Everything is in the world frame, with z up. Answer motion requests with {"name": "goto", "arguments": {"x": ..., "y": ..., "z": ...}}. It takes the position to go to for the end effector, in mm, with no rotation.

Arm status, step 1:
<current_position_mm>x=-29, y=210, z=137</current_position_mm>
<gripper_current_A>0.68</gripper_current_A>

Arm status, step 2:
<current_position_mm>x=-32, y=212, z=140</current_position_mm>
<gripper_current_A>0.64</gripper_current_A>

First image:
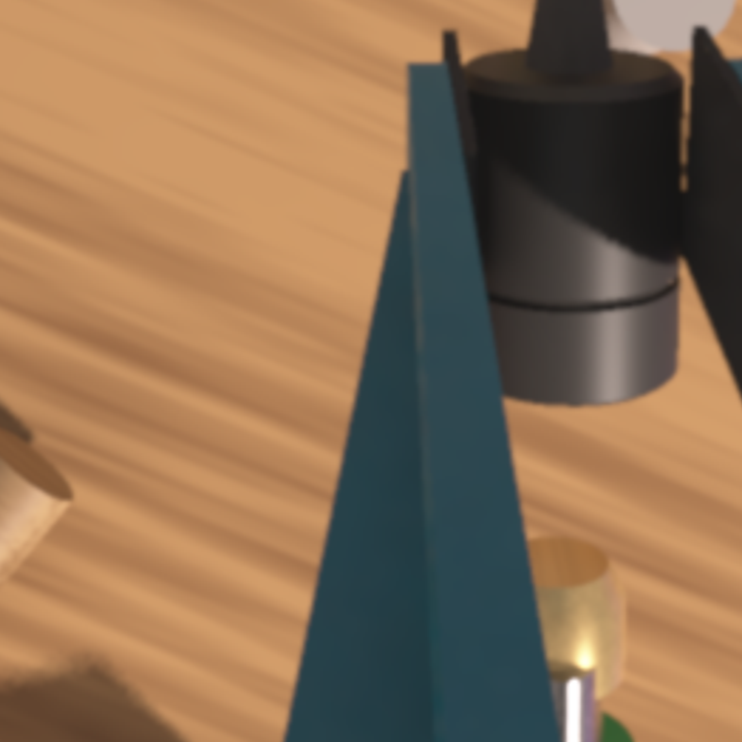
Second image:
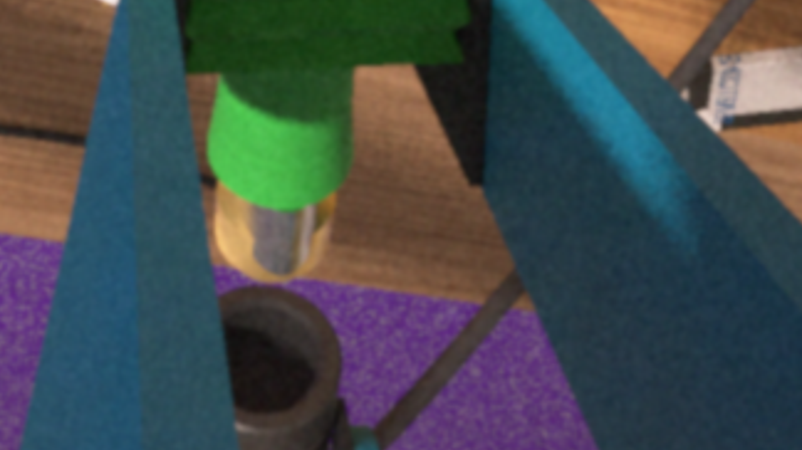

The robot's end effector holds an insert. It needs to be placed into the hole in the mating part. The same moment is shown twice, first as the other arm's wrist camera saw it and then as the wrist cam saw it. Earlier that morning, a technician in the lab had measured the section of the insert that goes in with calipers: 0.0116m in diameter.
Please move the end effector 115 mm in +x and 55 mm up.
{"name": "goto", "arguments": {"x": 83, "y": 212, "z": 195}}
